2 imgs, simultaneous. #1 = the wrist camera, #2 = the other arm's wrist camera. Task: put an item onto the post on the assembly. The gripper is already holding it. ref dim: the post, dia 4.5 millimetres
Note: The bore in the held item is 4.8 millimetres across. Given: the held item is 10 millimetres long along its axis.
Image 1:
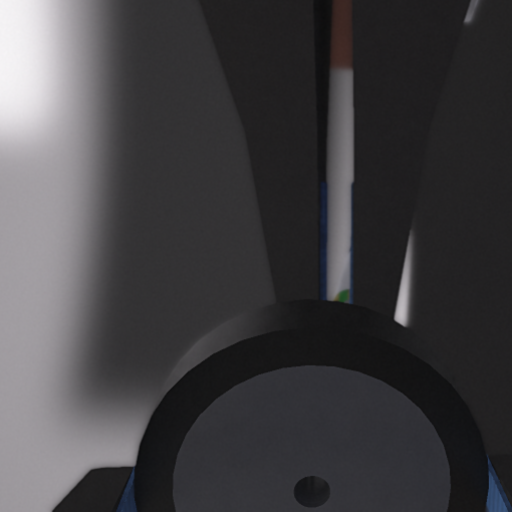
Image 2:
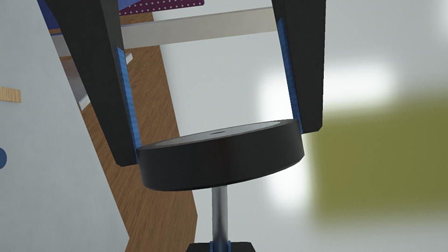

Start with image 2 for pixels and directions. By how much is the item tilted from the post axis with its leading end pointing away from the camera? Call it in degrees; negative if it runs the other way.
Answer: 0.4

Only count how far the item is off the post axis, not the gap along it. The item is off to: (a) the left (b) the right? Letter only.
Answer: b

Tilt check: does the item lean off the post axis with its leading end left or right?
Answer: right

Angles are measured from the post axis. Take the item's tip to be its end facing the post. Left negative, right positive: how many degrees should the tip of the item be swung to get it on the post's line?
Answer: -9.4°

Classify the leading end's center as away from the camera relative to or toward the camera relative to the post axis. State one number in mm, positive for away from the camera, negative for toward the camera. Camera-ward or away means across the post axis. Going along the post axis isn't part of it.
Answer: 0.6

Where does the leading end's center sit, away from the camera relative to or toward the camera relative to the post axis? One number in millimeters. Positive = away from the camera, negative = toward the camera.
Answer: 0.6
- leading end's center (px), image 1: (310, 446)
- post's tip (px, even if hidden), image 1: (324, 424)
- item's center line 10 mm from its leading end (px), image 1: (312, 490)
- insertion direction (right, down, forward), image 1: [0.15, -0.27, 0.95]
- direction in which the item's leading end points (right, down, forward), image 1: [-0.02, -0.27, 0.96]
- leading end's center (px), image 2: (223, 167)
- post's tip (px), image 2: (219, 185)
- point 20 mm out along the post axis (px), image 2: (218, 116)
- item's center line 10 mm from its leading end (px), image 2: (217, 133)
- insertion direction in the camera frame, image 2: [0.02, 1.00, 0.02]
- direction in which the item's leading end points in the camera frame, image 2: [0.18, 0.98, 0.03]
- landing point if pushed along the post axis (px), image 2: (224, 185)
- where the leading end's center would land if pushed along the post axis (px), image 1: (315, 427)

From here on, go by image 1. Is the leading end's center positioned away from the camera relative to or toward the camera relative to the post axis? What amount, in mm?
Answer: 0.9 mm away

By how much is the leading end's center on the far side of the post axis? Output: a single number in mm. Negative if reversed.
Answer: 0.9

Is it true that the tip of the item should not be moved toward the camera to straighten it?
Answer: No

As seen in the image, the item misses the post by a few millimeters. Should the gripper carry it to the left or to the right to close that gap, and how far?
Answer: To the right, 1.2 mm

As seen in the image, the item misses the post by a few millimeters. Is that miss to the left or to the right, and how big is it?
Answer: To the left, 1.2 mm
